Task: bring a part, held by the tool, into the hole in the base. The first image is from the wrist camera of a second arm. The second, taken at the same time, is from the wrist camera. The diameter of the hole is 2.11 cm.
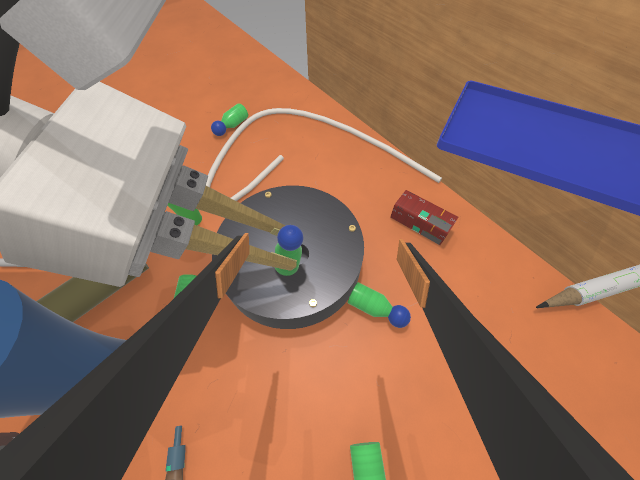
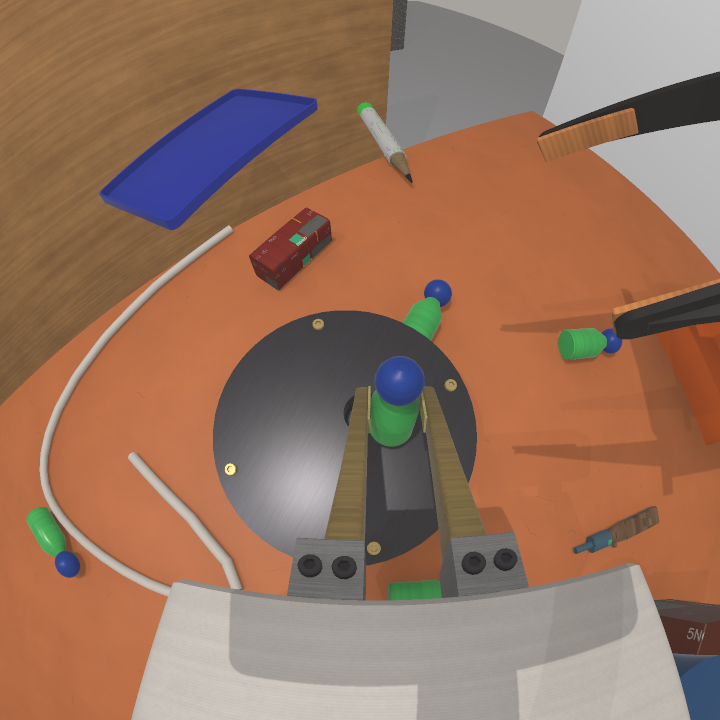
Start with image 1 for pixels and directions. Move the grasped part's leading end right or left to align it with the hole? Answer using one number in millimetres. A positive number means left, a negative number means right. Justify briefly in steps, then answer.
Lower end at (286, 264), hole at (297, 253)
Gap along the axis ≈ 4.7 mm
Pushed straight in, it lands at (287, 266)
Its miss has a component of 12.3 px left
Scale that way ≈ 1.17 px/mm
Offset = 12.3 / 1.17 = 10.5 mm
Final answer: -10.5
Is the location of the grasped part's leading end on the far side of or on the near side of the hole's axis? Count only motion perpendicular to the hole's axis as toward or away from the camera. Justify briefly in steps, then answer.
Image 1: lower end at (286, 264), hole at (297, 253)
Image 2: lower end at (391, 426), hole at (364, 412)
Let g be the gap along the axis, d the offset away from image 1's camera, and s the offset to the right in image 1
s ≈ -10.5 mm
In image 1 it looks -7.2 mm out along the axis: 0.47 g + 0.88 d + 0.04 s = -7.2
In image 2 it looks 12.9 mm across the axis (right is positive): -0.96 d - 0.29 s = 12.9
Solving: g = 4.8 mm, d = -10.3 mm
Final answer: Near side
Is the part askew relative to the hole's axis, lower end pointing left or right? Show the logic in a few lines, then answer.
Lower end at (286, 264)
50 mm back along its center line: (291, 233)
If it were straight, that would be at (278, 233)
The difference has a component of 11.9 px right
At about 1.45 px/mm, that's 11.9 / 1.45 = 8.2 mm
Its back end leans asin(8.2 / 50) = 9° that way, so its lower end points left
Final answer: Left
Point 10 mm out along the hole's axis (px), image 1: (296, 248)
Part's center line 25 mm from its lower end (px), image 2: (395, 403)
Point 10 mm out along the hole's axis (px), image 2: (365, 407)
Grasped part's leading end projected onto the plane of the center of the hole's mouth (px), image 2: (390, 428)
